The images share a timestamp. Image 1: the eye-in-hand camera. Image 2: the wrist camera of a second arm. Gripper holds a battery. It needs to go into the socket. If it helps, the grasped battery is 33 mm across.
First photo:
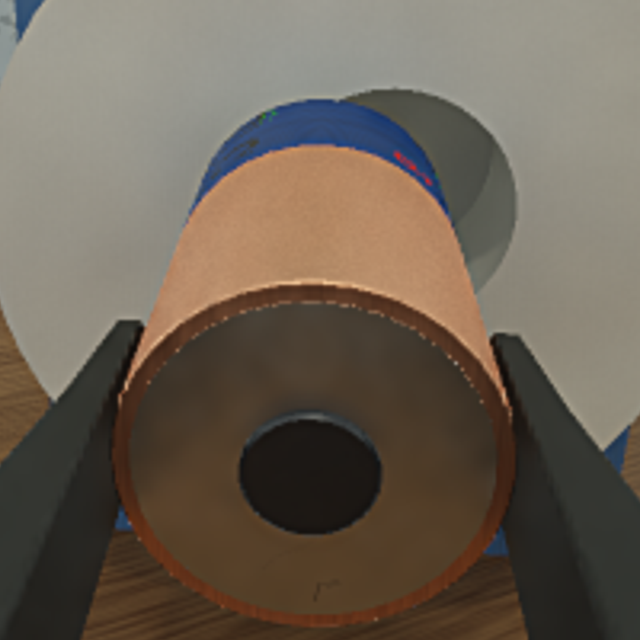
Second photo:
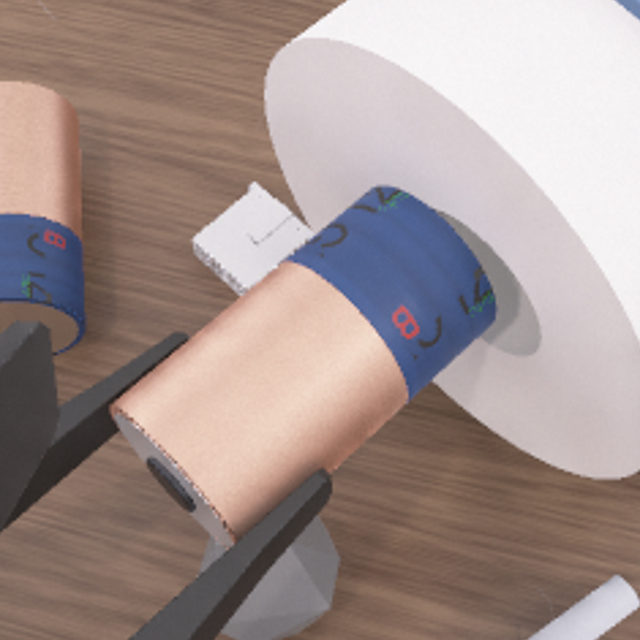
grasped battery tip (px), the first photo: [318, 221]
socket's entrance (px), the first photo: [387, 214]
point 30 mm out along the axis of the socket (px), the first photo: [393, 307]
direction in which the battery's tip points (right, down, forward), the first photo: [0.09, -0.42, 0.90]
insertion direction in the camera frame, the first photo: [0.12, -0.42, 0.90]
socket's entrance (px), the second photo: [471, 283]
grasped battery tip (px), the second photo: [430, 257]
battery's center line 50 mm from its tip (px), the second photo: [223, 438]
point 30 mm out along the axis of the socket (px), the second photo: [347, 389]
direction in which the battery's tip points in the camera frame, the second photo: [0.72, -0.63, 0.30]
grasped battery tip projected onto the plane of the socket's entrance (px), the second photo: [435, 253]
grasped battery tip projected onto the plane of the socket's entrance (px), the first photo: [319, 218]
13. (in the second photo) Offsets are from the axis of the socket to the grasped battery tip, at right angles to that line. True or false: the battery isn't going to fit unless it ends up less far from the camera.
True
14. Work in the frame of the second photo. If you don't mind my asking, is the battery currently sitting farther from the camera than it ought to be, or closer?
farther
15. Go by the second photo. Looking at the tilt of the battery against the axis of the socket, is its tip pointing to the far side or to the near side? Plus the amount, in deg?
far side, 1°
